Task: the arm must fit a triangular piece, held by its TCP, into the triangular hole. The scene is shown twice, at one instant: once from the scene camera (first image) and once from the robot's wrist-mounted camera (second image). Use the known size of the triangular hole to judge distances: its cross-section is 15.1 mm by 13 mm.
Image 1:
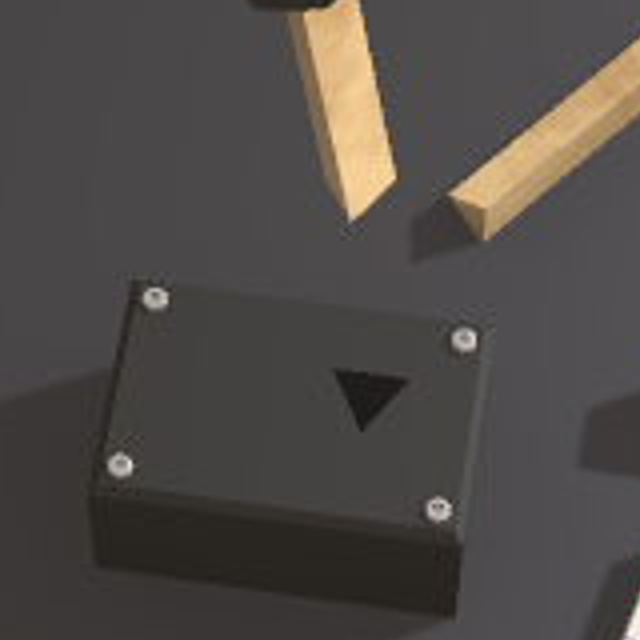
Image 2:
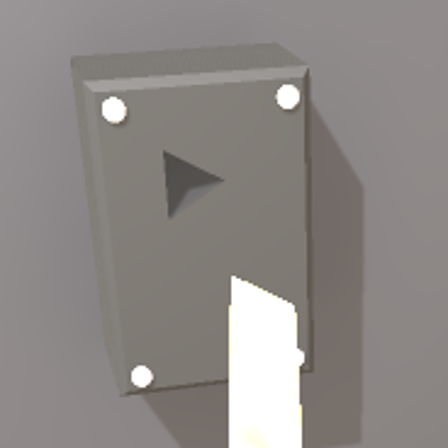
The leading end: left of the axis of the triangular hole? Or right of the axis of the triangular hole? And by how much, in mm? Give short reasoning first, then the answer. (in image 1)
Leading end at (358, 195), triangular hole at (368, 393)
Gap along the axis ≈ 66.4 mm
Pushed straight in, it lands at (350, 390)
Its miss has a component of 17.3 px left
Scale that way ≈ 5.3 px/mm
Offset = 17.3 / 5.3 = 3.3 mm
Answer: 3.3 mm left

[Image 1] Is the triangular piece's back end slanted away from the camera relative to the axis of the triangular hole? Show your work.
Leading end at (358, 195)
30 mm back along its center line: (327, 60)
If it were straight, that would be at (361, 92)
The difference has a component of 36.4 px away from the camera
At about 5.08 px/mm, that's 36.4 / 5.08 = 7.2 mm
Its back end leans asin(7.2 / 30) = 14° that way, so its leading end points towards the camera
Answer: yes

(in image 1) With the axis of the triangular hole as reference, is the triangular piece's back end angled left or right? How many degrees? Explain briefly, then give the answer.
Leading end at (358, 195)
30 mm back along its center line: (327, 60)
If it were straight, that would be at (361, 92)
The difference has a component of 35.8 px left
At about 6.17 px/mm, that's 35.8 / 6.17 = 5.8 mm
Its back end leans asin(5.8 / 30) = 11° that way, so its leading end points right
Answer: 11° left

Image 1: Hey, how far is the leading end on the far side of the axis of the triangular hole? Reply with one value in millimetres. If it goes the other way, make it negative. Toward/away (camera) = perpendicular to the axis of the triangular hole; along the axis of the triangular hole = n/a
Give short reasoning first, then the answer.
Image 1: leading end at (358, 195), triangular hole at (368, 393)
Image 2: leading end at (253, 304), triangular hole at (185, 184)
Let g be the gap along the axis, d the offset away from image 1's camera, and s the offset to the right in image 1
s ≈ -3.3 mm
In image 1 it looks 33.4 mm out along the axis: 0.5 g + 0.87 d = 33.4
In image 2 it looks -1.6 mm across the axis (right is positive): -0.92 d + 0.39 s = -1.6
Solving: g = 66.2 mm, d = 0.3 mm
Answer: 0.3
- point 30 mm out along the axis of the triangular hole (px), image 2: (211, 224)
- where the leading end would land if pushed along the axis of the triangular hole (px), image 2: (187, 199)
